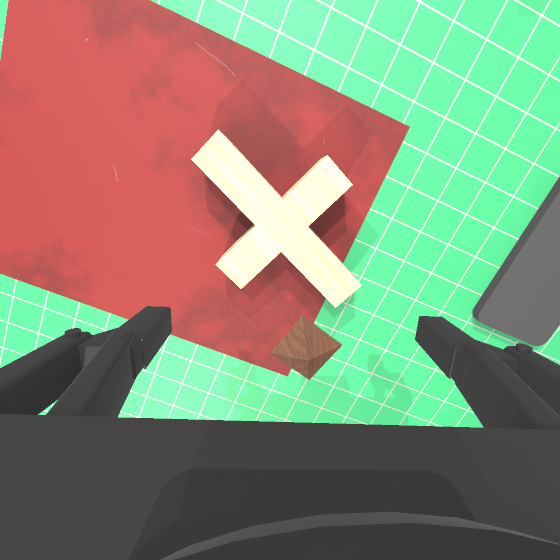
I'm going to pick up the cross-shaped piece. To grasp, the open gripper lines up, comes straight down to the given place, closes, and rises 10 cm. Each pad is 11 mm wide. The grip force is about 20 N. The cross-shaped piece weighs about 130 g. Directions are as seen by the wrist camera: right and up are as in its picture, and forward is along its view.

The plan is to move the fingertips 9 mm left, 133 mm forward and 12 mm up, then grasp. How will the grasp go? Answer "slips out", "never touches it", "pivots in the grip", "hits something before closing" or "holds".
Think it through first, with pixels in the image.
Open fingertips: [215, 285] and [338, 290]
Their height above the table: 15 mm
Way in: a finger hits the cross-shaped piece at [344, 291].
Answer: hits something before closing

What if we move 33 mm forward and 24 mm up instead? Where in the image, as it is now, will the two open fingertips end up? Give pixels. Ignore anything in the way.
[193, 266] and [389, 273]

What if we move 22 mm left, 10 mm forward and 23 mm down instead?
[130, 367] and [358, 374]

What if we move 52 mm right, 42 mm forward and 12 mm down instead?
[290, 330] and [476, 337]

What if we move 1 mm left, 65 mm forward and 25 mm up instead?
[205, 266] and [370, 273]

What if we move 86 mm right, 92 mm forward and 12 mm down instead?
[337, 319] and [481, 325]

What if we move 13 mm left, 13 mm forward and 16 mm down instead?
[153, 349] and [377, 357]

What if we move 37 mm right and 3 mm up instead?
[258, 312] and [502, 321]
